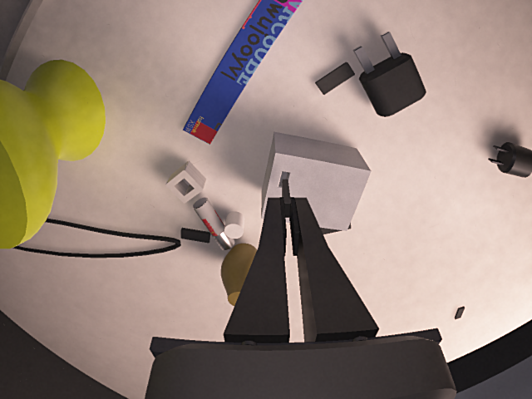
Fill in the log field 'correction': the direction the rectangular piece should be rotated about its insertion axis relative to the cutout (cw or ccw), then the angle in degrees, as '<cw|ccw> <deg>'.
cw 11

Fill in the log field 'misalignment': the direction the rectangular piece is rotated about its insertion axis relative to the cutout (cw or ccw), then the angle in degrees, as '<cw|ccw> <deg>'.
ccw 11
